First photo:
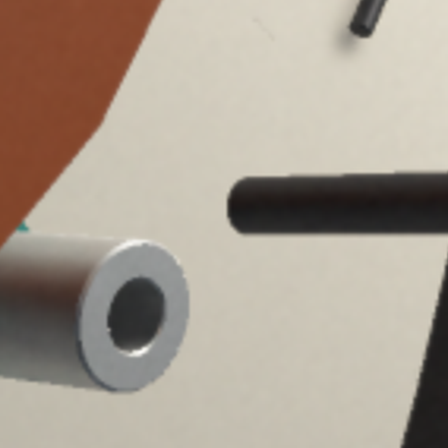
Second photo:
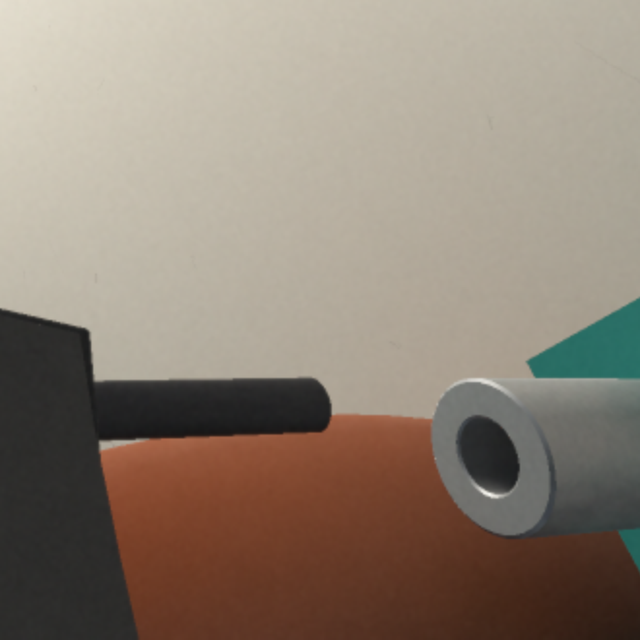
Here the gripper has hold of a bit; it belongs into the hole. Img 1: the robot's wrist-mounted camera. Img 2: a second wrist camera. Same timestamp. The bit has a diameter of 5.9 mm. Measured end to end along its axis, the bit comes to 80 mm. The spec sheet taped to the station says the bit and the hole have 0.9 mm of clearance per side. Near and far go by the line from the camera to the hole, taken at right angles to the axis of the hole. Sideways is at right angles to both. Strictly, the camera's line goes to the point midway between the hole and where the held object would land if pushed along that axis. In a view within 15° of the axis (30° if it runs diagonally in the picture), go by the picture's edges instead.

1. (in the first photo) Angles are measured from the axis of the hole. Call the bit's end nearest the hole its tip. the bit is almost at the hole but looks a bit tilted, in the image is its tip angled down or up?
its tip is angled down.

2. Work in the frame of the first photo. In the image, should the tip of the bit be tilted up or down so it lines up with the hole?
up

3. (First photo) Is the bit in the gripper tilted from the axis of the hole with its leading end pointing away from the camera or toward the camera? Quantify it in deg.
Away, 2°

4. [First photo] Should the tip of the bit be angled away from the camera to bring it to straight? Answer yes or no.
no

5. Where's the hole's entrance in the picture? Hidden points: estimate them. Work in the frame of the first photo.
(137, 315)

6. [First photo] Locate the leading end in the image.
(243, 206)

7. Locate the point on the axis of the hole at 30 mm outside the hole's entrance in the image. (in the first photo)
(362, 338)

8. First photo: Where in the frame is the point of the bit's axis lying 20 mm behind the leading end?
(395, 203)

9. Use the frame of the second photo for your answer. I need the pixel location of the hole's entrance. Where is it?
(486, 455)

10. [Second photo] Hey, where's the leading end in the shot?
(318, 404)

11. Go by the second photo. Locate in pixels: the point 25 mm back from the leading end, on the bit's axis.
(133, 409)

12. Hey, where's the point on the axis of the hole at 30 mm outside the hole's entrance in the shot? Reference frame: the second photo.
(275, 464)

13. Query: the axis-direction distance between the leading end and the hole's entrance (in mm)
13.7 mm

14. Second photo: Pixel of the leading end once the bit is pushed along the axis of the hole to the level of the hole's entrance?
(403, 403)

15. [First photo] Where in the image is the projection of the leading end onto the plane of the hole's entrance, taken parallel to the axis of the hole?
(146, 201)

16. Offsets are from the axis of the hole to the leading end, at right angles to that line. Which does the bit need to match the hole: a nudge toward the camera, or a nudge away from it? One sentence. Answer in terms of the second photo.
It needs a nudge toward the camera.

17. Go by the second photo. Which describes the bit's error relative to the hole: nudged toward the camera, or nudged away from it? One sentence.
It's nudged away from the camera.
